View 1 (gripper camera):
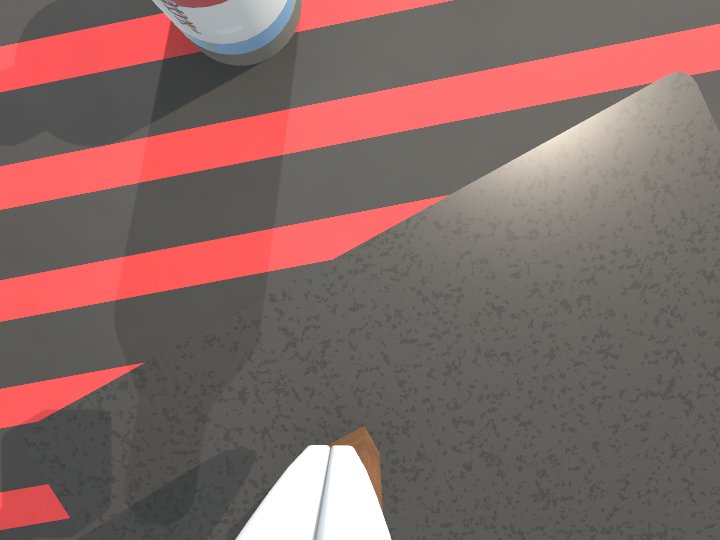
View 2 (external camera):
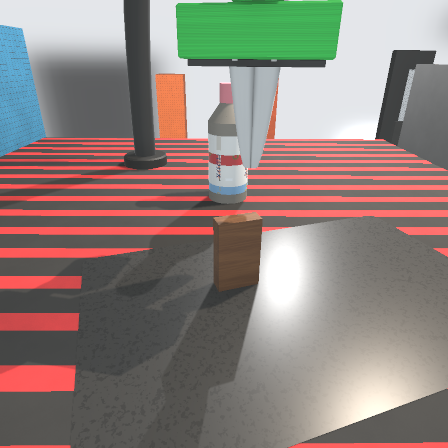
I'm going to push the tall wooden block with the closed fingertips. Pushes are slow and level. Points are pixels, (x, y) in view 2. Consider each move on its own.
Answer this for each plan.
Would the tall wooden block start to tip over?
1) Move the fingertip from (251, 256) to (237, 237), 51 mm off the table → Yes
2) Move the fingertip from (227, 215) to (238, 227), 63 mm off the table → Yes
